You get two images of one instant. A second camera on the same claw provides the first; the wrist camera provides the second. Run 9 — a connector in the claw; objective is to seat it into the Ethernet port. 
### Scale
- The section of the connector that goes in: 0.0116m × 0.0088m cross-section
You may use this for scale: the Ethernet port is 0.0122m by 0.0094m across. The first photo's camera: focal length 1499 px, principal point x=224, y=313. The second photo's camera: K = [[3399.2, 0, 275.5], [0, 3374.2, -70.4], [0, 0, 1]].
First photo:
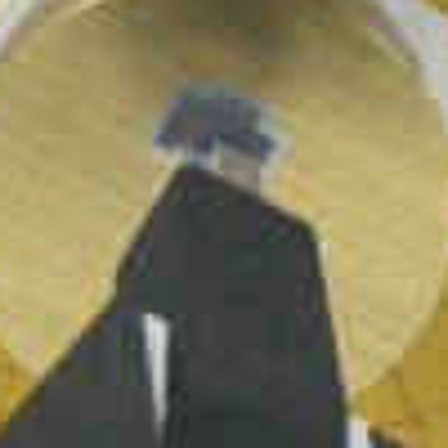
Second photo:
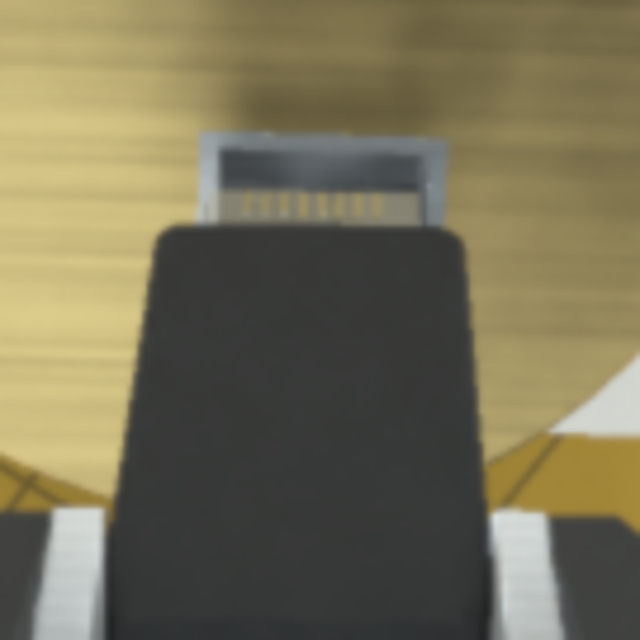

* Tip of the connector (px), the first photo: x=212, y=192
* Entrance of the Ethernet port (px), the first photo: x=216, y=141
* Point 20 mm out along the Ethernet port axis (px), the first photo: x=217, y=213
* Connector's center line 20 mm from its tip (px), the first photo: x=216, y=273
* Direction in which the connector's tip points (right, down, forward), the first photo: [-0.02, -0.46, 0.89]
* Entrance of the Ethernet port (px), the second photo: x=321, y=210
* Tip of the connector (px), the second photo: x=312, y=246
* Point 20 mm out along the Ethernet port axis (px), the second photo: x=320, y=341
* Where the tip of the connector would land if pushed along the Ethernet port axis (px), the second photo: x=313, y=181
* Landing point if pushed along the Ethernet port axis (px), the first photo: x=212, y=156

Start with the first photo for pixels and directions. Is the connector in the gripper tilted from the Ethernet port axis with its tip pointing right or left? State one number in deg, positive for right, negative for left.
-1

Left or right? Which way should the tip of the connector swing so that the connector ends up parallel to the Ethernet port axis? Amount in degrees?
1° right

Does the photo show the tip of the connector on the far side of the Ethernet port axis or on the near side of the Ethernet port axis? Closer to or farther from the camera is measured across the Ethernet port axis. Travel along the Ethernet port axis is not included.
Far side

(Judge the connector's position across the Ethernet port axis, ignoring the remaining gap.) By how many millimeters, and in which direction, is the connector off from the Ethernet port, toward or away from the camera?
1.8 mm away from the camera
